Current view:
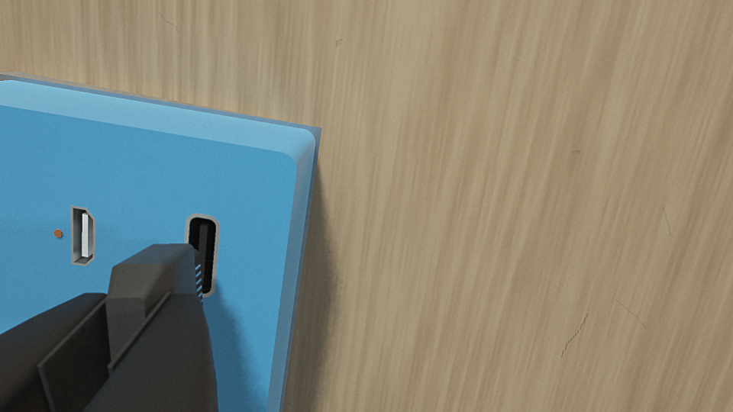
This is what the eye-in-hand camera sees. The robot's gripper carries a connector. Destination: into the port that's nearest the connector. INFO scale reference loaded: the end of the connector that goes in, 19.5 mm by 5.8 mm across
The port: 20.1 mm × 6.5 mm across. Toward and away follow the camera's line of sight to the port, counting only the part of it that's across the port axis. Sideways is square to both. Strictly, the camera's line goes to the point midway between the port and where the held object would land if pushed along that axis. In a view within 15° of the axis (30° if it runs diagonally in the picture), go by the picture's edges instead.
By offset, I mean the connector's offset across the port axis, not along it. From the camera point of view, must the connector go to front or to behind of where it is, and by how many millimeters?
To front, 3.4 mm

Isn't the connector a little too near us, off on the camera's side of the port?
No

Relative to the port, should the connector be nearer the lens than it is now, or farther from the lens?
Nearer

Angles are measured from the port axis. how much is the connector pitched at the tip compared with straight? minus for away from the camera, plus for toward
-8.2°

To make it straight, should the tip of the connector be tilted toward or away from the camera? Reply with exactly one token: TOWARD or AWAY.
TOWARD

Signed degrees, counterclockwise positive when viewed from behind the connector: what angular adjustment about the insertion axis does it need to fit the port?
-10.3

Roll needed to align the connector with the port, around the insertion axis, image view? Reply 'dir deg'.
cw 10.3

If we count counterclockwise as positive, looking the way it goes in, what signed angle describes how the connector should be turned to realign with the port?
-10.3°

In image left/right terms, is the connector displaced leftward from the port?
No
